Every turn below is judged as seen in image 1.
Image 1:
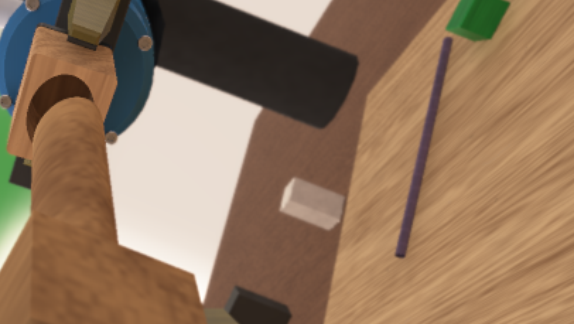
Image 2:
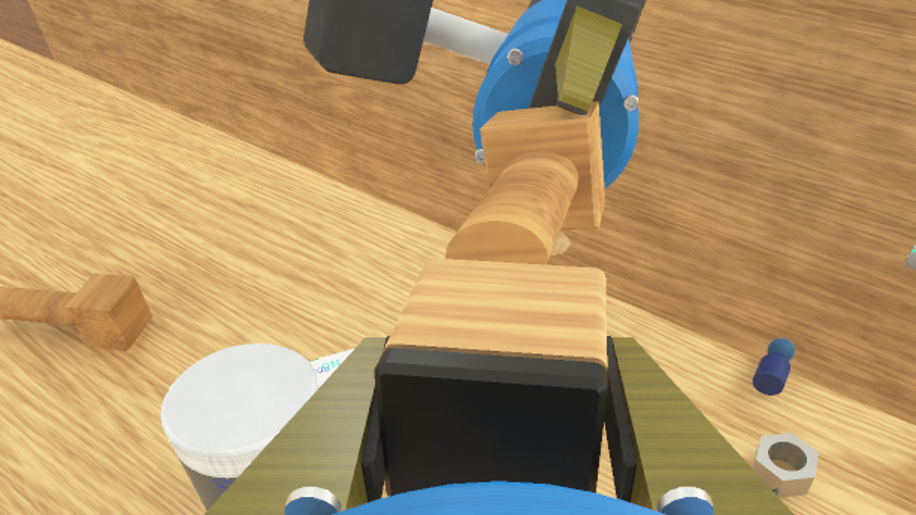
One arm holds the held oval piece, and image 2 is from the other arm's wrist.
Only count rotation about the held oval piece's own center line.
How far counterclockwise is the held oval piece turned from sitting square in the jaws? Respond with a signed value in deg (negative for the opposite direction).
-28
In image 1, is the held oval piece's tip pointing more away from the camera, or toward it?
Away
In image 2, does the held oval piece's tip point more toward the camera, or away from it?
Toward
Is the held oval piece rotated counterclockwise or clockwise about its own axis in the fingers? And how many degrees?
Clockwise, 28 degrees
